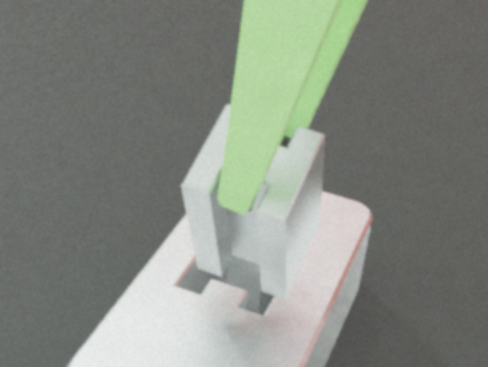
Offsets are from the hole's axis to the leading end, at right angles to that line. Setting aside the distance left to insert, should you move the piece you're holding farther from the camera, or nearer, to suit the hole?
Farther

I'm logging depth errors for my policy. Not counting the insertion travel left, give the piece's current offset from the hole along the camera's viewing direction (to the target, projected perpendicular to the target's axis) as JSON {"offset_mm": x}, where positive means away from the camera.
{"offset_mm": -2.0}

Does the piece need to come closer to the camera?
No.

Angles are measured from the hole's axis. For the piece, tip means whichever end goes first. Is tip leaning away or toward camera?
away

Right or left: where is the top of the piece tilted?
left

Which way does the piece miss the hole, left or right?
right

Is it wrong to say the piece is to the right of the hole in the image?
No

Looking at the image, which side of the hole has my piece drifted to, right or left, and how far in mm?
Right, 6.2 mm
